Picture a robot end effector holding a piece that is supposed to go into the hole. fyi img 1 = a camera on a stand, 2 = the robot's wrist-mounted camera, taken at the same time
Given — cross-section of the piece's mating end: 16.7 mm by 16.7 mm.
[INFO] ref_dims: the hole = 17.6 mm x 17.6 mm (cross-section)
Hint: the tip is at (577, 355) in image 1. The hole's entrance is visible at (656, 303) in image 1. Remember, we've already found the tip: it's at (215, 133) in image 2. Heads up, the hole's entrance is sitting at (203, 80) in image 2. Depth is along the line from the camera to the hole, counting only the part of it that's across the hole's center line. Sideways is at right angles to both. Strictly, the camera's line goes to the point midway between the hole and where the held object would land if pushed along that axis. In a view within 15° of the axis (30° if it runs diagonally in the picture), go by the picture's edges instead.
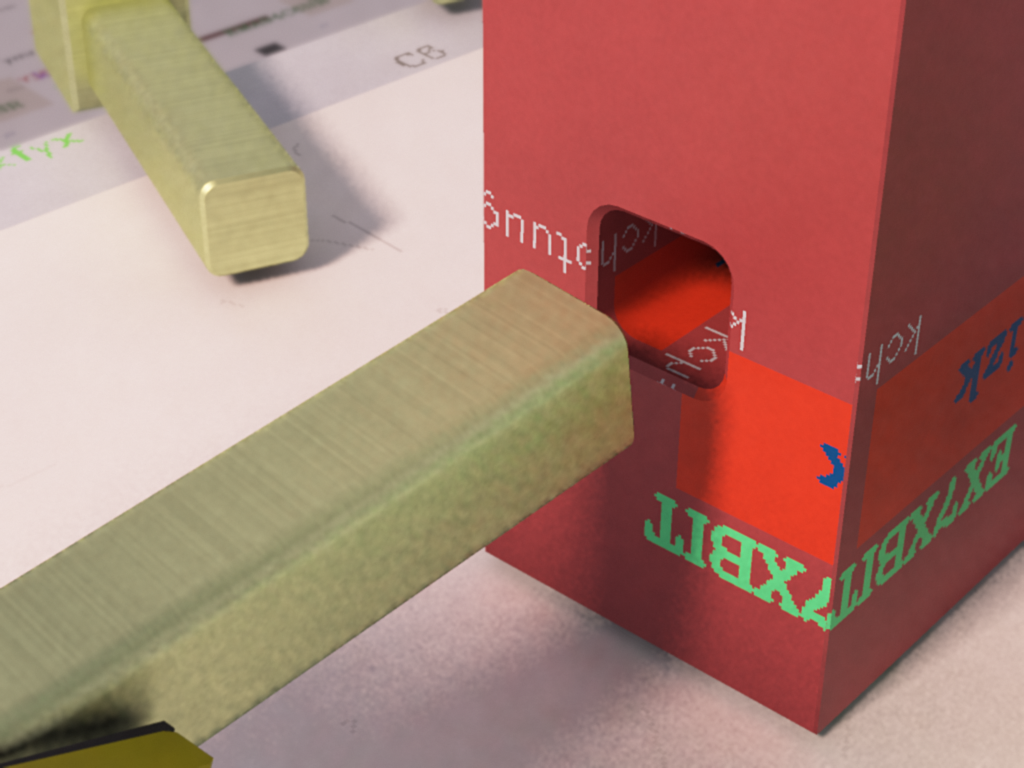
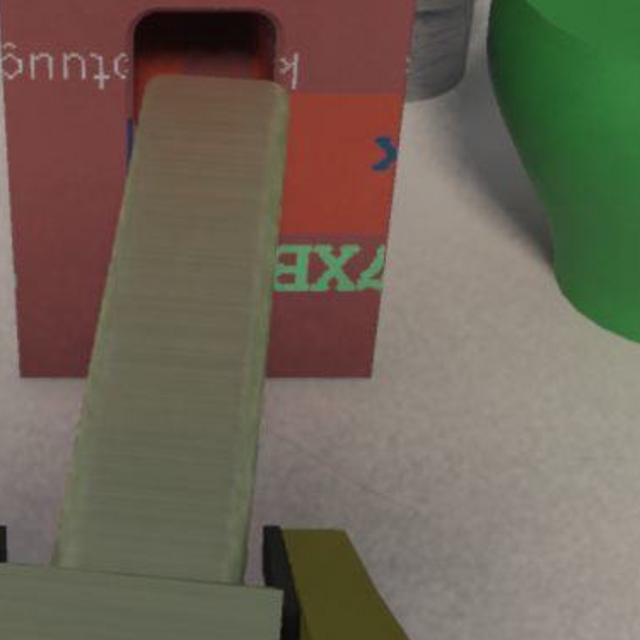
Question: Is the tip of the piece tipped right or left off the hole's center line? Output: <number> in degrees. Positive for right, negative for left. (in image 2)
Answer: 8
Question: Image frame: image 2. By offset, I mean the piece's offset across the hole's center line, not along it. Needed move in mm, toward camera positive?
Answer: -0.7 mm
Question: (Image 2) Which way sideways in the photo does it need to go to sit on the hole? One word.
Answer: left
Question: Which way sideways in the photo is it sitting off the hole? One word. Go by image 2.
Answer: right
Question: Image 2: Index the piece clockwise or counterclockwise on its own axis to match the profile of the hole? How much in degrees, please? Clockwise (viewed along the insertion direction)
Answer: 0 degrees
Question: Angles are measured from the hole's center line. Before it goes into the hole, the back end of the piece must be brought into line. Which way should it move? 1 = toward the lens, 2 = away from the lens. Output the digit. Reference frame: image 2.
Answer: 1
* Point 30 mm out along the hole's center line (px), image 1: (468, 423)
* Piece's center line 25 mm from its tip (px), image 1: (389, 478)
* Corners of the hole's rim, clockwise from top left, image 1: (594, 205), (728, 259), (717, 401), (590, 343)
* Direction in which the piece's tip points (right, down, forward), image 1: [0.74, -0.48, 0.47]
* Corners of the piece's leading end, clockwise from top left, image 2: (150, 74), (286, 83), (278, 189), (150, 180)
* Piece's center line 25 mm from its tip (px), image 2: (194, 278)
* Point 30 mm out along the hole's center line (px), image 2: (212, 210)
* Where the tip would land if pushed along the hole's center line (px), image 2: (211, 75)
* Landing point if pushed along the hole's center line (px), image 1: (663, 300)
